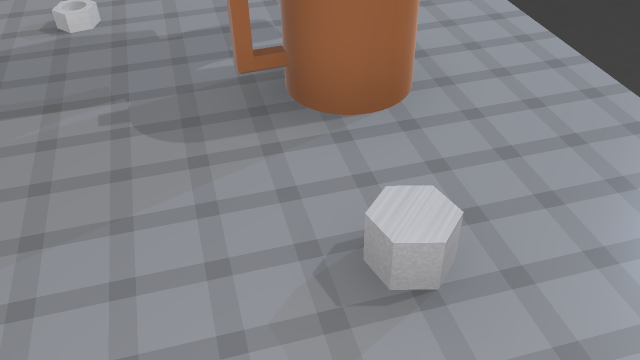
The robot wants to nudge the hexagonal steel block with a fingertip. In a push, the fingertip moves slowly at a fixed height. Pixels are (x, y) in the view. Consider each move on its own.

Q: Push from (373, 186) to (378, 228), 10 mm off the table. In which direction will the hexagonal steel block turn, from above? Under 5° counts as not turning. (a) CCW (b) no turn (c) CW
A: a

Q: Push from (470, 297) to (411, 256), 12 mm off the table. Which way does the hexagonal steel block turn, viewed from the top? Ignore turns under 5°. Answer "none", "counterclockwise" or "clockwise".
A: clockwise

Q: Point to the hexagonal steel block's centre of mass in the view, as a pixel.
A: (411, 236)

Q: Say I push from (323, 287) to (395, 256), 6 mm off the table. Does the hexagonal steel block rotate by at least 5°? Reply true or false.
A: false

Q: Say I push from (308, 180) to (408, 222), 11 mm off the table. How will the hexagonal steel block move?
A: It slides, and turns clockwise by about 35° (seen from above).

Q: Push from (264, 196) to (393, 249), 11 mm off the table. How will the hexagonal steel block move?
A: It slides, and turns counterclockwise by about 50° (seen from above).

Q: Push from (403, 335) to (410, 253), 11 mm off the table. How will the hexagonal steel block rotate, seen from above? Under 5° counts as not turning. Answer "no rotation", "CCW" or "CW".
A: no rotation

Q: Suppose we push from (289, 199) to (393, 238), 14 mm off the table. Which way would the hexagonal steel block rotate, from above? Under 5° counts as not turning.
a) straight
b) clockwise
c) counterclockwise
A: c

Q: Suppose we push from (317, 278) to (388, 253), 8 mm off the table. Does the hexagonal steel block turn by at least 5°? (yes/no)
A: no
